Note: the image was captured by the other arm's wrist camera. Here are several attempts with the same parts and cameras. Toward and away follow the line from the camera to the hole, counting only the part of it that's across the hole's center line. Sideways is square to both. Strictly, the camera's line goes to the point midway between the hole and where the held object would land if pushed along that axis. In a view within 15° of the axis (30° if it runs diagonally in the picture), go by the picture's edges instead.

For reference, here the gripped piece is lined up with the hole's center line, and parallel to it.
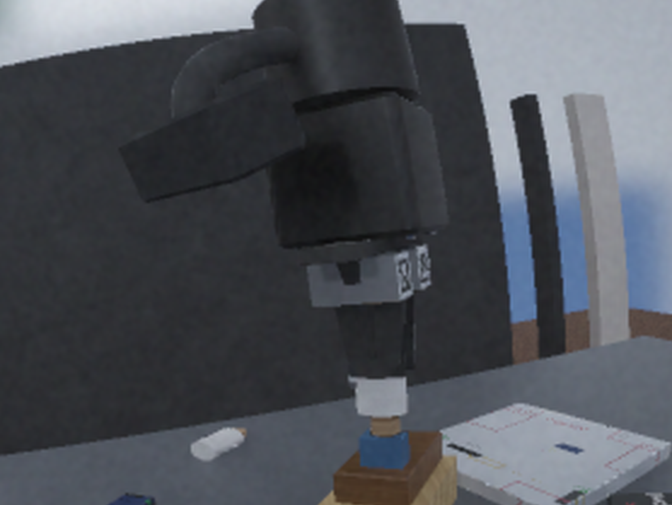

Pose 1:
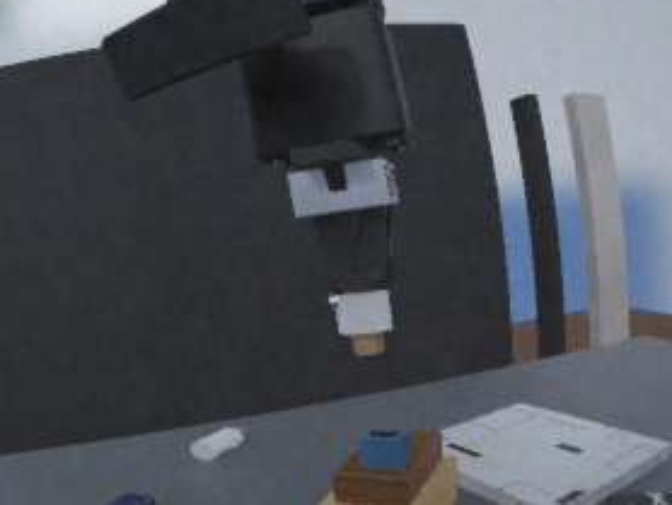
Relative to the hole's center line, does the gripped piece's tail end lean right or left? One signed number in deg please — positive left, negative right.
1
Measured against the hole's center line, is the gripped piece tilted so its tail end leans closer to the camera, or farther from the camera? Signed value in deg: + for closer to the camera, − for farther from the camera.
1
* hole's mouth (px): (383, 434)
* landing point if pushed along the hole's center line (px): (374, 434)

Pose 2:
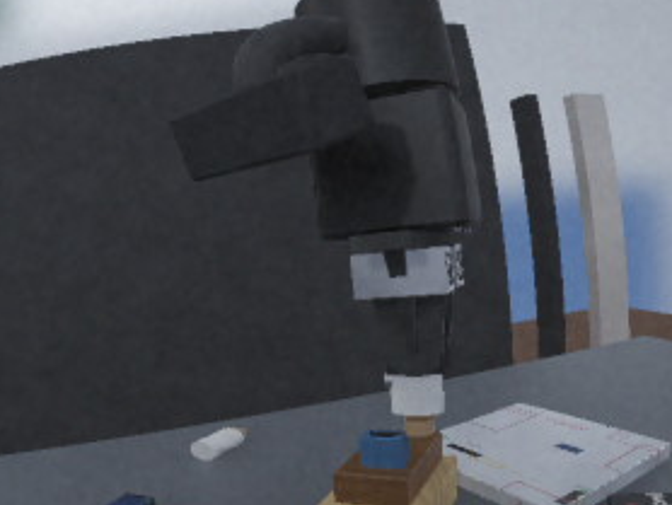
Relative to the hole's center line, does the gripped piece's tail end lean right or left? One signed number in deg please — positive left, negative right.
-1
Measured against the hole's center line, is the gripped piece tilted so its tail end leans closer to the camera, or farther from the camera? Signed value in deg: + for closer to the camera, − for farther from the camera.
-3
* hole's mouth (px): (383, 434)
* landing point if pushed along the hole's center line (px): (418, 434)

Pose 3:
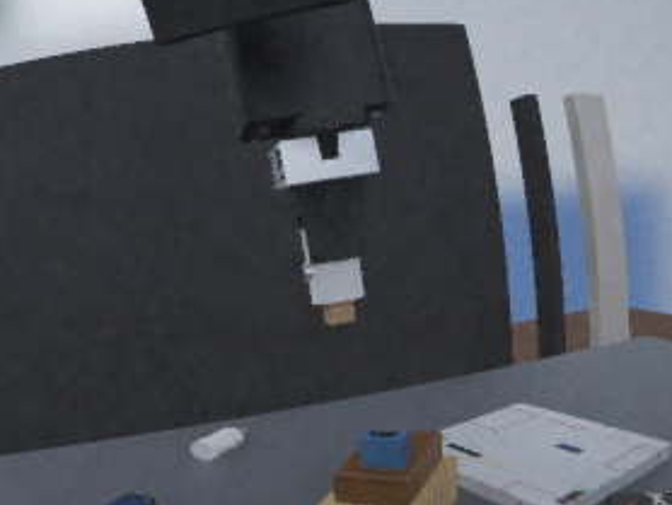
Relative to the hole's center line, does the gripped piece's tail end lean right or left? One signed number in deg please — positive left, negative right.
1
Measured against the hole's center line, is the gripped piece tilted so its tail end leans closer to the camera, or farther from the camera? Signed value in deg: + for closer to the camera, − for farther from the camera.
3
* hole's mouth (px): (383, 434)
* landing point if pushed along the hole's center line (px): (351, 431)

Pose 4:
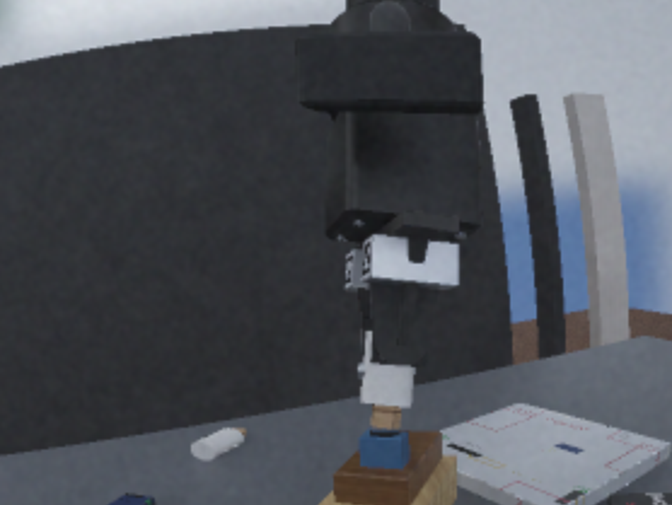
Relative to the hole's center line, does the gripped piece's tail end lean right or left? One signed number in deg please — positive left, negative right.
-9
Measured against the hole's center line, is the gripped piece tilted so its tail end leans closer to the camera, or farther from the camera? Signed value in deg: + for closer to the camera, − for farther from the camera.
-13
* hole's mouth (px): (383, 434)
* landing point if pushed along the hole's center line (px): (383, 434)

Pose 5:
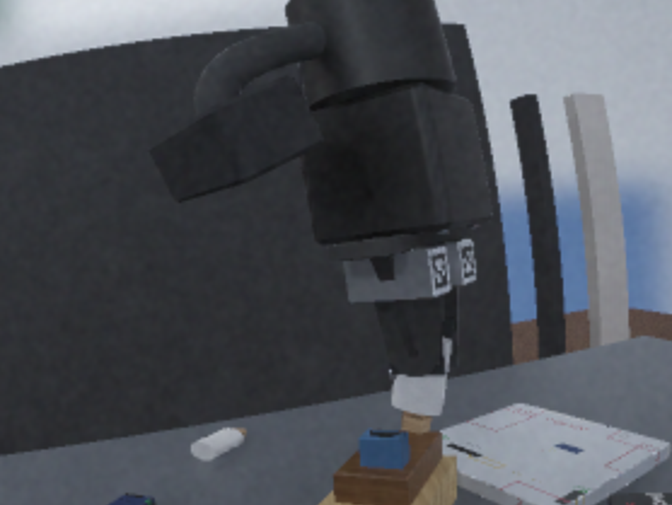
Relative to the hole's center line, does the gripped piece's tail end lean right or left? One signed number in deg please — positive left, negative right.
-11
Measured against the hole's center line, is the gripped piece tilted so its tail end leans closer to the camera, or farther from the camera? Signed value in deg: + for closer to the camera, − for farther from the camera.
4
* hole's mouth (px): (383, 434)
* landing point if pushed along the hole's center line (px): (413, 432)

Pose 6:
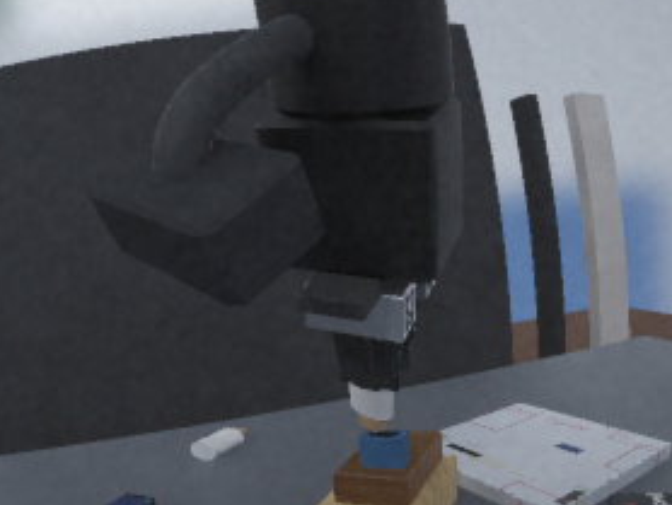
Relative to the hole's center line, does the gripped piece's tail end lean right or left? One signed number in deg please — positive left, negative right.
-4
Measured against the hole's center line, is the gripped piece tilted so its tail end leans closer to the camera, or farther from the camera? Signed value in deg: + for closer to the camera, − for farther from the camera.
21
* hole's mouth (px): (383, 434)
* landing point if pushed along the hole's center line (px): (371, 433)

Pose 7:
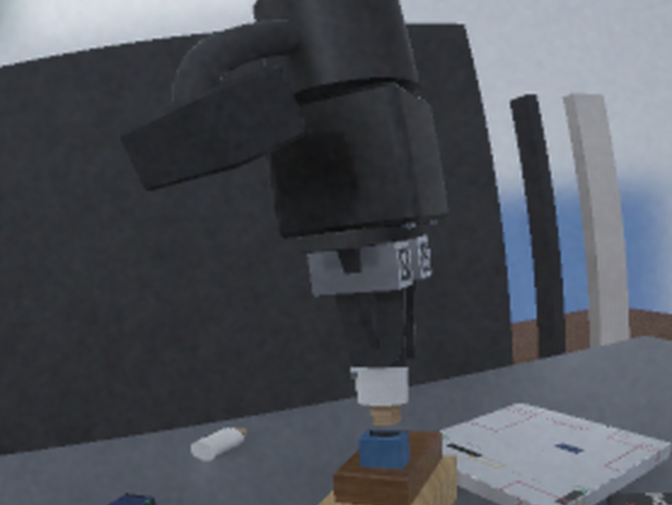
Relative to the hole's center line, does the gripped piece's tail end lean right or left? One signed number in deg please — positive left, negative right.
0
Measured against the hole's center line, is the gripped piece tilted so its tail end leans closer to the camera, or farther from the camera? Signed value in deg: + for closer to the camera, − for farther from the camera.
0
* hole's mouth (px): (383, 434)
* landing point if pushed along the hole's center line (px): (385, 432)
